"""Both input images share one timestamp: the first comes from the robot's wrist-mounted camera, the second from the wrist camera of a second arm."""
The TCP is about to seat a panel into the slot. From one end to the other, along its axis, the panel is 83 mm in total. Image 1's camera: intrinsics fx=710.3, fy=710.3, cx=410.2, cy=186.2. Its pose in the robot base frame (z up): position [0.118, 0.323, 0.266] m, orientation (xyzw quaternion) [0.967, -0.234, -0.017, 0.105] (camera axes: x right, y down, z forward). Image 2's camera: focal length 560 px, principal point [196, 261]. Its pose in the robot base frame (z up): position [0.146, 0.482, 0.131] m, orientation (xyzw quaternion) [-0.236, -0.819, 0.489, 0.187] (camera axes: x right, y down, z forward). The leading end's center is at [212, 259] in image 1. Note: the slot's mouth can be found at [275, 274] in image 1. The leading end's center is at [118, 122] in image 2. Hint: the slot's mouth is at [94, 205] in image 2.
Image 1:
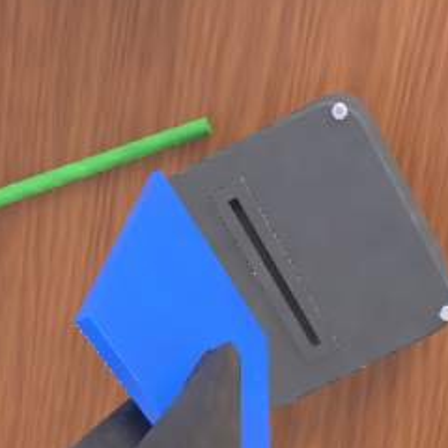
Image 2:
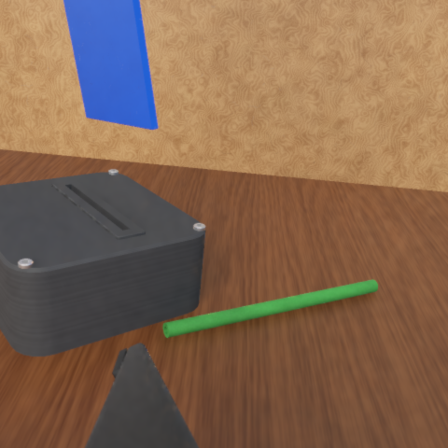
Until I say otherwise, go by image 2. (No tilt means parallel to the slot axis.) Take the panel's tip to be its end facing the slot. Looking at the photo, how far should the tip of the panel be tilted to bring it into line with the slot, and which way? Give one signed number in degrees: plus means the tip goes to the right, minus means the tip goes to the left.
-11°
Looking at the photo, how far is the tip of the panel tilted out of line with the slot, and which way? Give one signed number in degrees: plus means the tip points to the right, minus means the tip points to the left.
11°
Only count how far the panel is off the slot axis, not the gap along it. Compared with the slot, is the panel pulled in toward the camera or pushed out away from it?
Pulled in
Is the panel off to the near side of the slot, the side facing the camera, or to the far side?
near
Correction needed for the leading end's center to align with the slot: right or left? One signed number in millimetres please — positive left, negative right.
9.5
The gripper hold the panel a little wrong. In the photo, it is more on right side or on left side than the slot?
Right side
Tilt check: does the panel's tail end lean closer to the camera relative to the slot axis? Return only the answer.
No
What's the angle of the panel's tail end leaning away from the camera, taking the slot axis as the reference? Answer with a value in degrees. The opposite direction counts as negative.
5
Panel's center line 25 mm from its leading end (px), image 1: [205, 299]
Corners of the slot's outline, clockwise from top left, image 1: [227, 201], [236, 197], [321, 343], [312, 347]
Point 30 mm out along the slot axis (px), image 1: [258, 307]
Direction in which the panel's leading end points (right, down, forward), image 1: [-0.20, -0.29, 0.94]
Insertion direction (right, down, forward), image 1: [-0.02, -0.21, 0.98]
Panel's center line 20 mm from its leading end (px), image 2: [109, 67]
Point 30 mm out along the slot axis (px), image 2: [94, 137]
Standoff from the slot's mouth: 41.1 mm
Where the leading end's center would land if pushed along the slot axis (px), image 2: [117, 222]
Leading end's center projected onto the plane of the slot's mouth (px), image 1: [244, 220]
